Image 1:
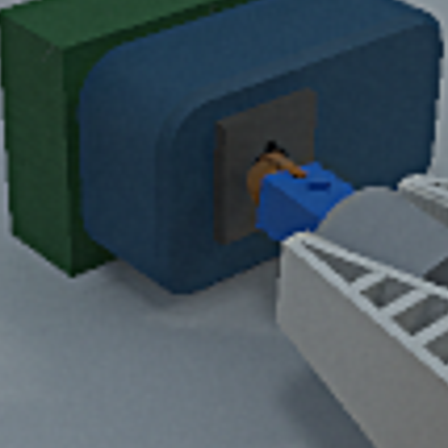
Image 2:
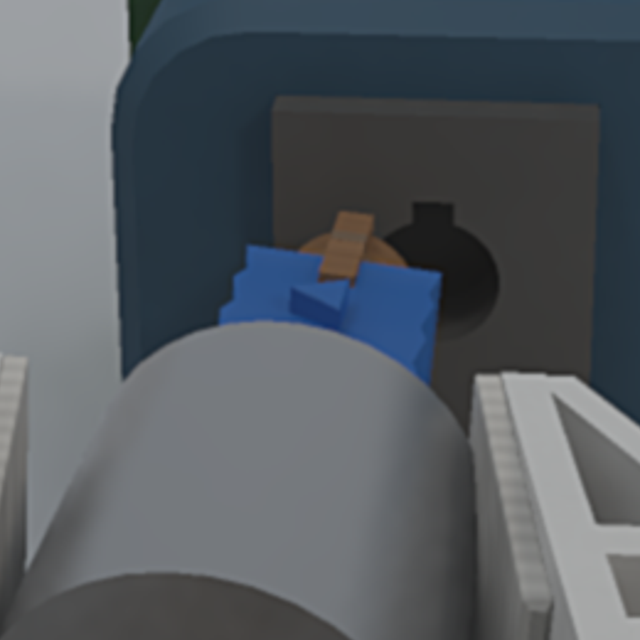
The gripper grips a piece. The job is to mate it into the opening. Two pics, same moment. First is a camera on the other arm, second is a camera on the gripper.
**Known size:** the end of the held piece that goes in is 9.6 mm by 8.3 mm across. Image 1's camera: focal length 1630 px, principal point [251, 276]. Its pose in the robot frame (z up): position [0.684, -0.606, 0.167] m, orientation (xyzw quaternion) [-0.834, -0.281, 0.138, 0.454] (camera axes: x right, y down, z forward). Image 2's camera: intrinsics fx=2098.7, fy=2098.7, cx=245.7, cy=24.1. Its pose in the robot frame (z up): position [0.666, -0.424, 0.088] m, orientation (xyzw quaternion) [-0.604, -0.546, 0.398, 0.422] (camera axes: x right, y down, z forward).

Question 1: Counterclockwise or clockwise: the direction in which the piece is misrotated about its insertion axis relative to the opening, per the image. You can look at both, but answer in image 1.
clockwise
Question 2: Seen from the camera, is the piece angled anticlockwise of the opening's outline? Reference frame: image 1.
No
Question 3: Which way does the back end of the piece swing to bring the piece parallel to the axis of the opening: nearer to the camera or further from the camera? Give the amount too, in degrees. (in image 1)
1.3° further
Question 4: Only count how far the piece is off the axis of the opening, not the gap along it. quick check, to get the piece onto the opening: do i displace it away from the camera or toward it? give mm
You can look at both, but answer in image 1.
away from the camera, 5 mm
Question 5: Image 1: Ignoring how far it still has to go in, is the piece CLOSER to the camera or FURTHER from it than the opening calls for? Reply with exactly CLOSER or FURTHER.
CLOSER
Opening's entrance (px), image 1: [270, 169]
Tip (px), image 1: [261, 176]
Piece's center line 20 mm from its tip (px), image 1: [335, 229]
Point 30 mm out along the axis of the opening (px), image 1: [391, 239]
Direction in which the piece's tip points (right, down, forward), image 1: [-0.60, -0.48, 0.63]
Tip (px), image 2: [354, 275]
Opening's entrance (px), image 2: [432, 282]
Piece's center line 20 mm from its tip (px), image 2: [302, 443]
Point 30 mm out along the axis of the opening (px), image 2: [404, 533]
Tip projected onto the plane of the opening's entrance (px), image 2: [358, 254]
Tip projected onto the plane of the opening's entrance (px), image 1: [249, 169]
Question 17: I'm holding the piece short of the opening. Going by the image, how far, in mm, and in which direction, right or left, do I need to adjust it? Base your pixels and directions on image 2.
5 mm, right
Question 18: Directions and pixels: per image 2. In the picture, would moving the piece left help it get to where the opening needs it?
No
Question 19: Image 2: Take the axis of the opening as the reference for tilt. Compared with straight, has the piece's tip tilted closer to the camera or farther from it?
Closer to the camera.
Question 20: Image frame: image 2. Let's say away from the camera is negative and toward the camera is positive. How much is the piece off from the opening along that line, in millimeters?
+1 mm
